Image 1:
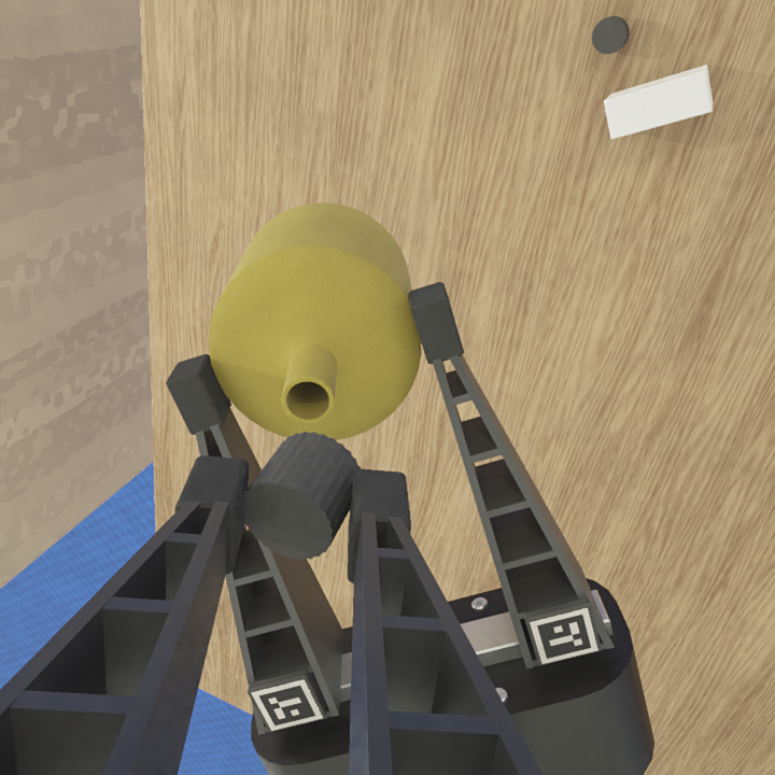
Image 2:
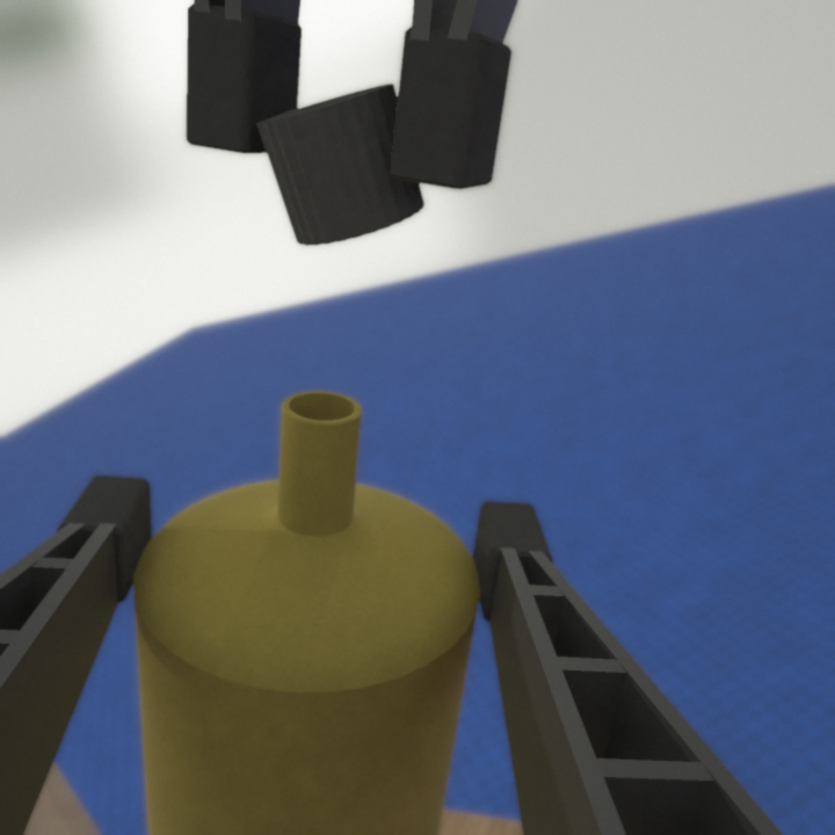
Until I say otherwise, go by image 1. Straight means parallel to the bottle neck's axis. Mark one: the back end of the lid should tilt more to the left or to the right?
right
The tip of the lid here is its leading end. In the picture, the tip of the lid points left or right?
right
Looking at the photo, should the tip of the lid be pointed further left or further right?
It should be pointed further left.
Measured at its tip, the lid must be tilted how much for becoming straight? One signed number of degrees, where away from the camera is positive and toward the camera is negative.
+10°
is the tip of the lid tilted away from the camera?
no
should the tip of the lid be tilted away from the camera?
yes
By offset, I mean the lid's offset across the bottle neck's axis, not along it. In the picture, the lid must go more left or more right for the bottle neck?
More left
